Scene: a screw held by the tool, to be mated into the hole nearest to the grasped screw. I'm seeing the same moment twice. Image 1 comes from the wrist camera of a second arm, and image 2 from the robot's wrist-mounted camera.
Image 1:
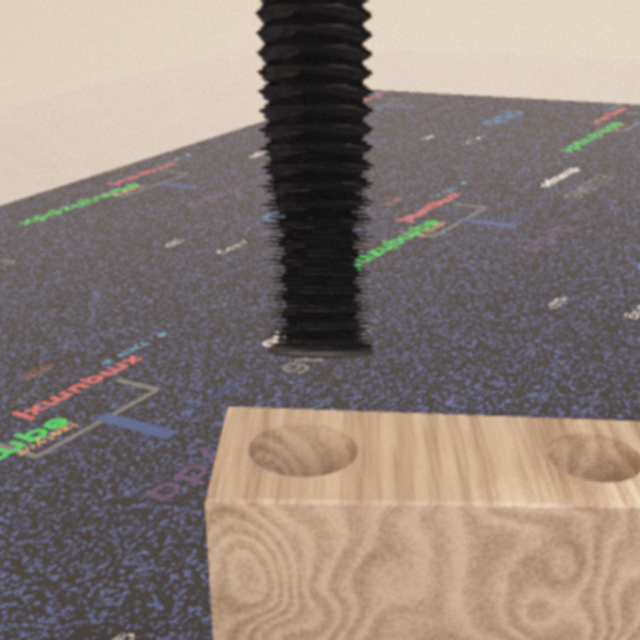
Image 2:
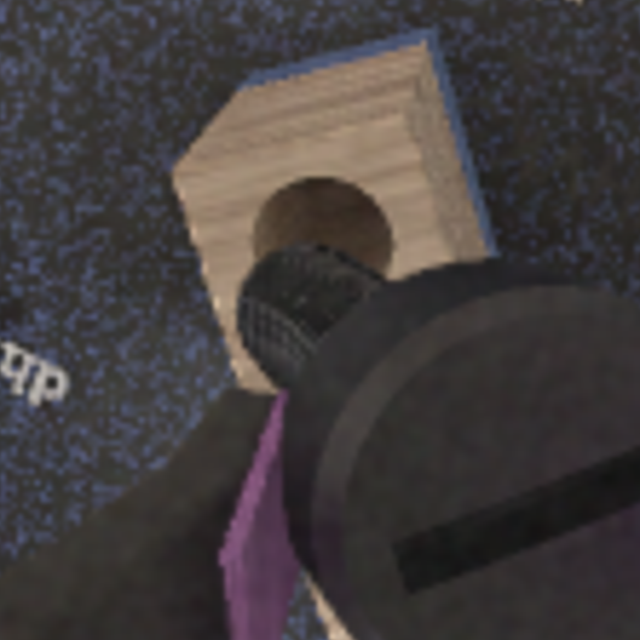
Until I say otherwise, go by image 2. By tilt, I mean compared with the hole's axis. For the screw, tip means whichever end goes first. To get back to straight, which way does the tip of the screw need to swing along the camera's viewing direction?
Toward the camera

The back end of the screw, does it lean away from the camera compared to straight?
No

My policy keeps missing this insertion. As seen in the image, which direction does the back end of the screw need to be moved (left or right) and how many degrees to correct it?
Left, 15 degrees

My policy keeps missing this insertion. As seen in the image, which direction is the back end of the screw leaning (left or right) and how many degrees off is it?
Right, 15 degrees

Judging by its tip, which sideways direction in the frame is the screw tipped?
Left

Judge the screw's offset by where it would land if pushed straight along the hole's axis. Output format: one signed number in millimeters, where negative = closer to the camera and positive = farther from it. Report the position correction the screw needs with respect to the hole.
-3.2

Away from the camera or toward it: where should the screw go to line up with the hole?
Toward it
